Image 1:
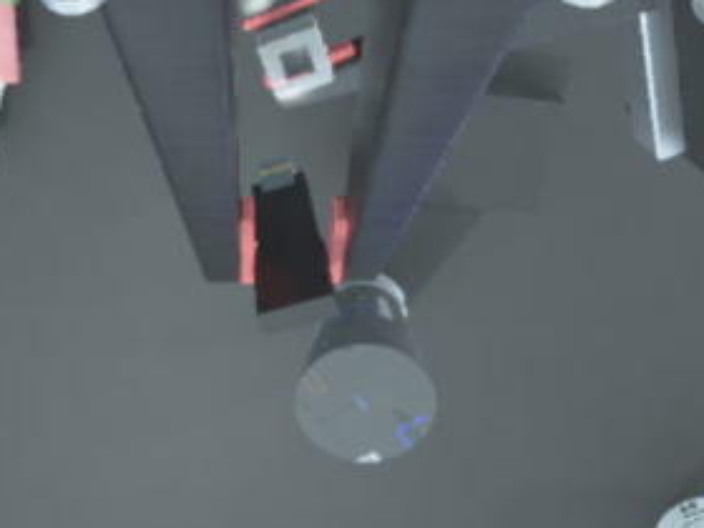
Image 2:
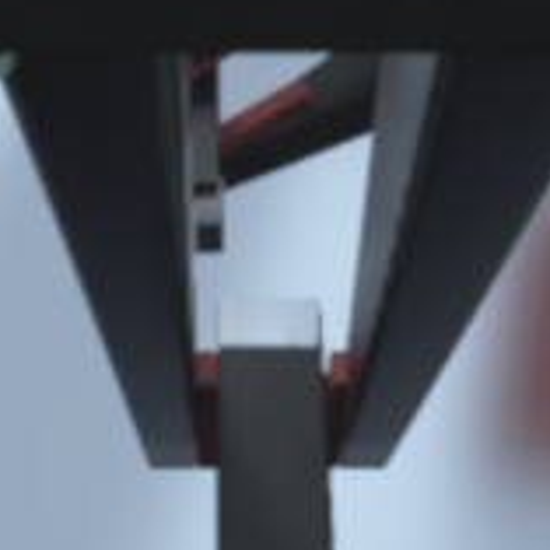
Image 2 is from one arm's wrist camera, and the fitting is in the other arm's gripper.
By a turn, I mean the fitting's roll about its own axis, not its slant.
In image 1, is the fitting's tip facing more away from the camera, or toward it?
away
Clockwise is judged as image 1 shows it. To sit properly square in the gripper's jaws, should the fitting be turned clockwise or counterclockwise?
clockwise
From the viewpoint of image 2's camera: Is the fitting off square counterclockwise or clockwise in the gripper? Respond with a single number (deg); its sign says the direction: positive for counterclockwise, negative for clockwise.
-17
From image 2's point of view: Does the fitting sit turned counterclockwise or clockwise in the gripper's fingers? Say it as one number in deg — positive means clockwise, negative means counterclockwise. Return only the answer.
17
